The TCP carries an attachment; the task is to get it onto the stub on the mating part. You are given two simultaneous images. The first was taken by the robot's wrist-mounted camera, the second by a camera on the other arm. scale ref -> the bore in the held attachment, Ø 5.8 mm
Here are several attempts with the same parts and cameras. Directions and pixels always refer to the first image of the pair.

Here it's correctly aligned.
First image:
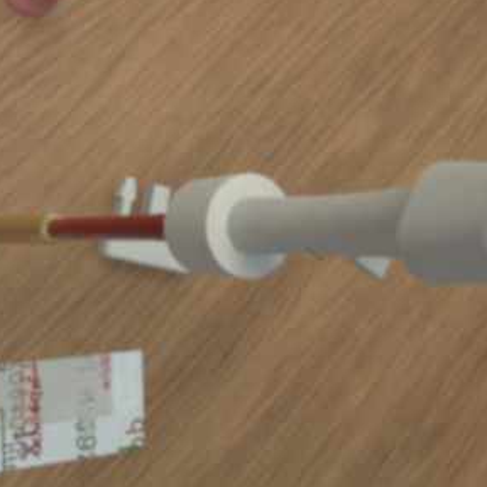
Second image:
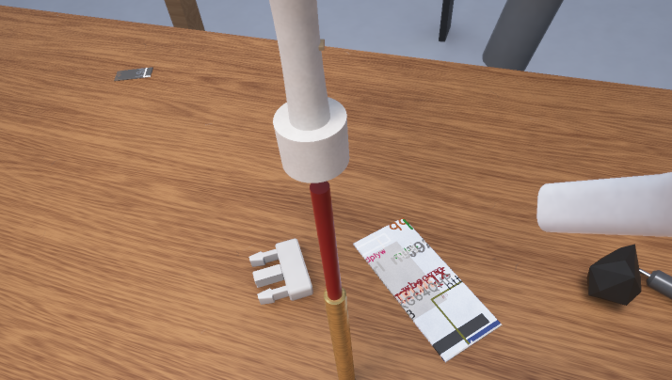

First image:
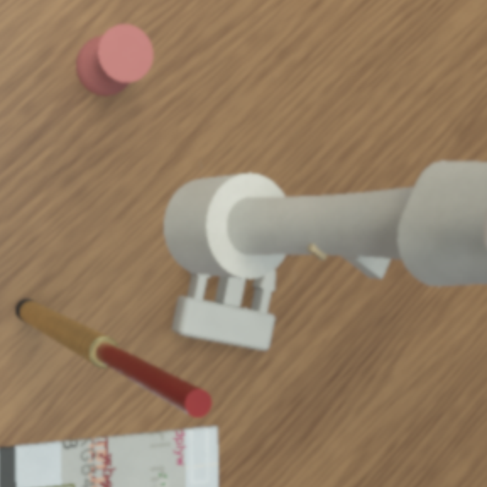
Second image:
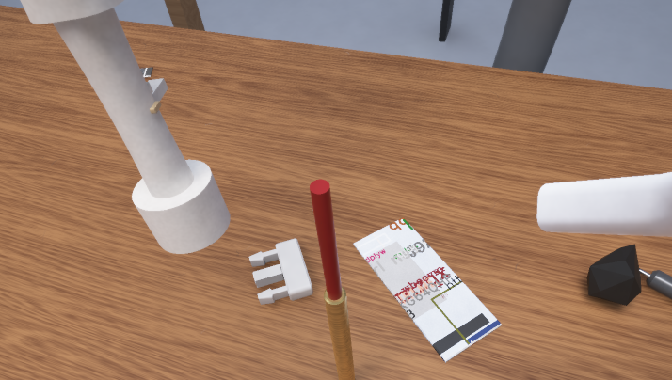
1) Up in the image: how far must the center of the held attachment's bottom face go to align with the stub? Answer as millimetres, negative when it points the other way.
-30.3

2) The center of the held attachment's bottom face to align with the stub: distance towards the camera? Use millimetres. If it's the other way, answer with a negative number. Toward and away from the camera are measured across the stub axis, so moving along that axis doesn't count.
-11.7

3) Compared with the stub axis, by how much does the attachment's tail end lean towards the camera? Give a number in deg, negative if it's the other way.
-8

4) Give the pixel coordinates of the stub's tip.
(198, 403)

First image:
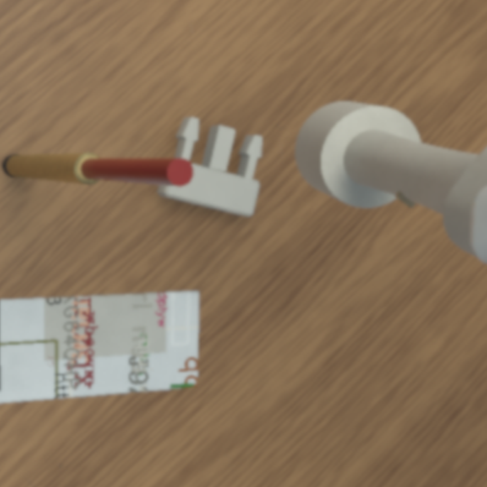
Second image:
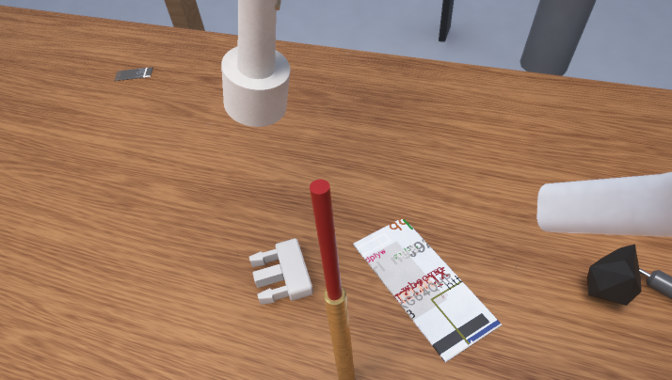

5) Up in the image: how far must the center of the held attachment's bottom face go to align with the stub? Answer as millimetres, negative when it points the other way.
-4.4

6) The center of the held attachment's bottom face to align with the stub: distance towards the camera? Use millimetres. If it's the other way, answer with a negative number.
25.0

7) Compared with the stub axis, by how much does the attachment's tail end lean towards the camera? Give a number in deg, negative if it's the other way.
13

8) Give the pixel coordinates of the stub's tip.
(180, 172)
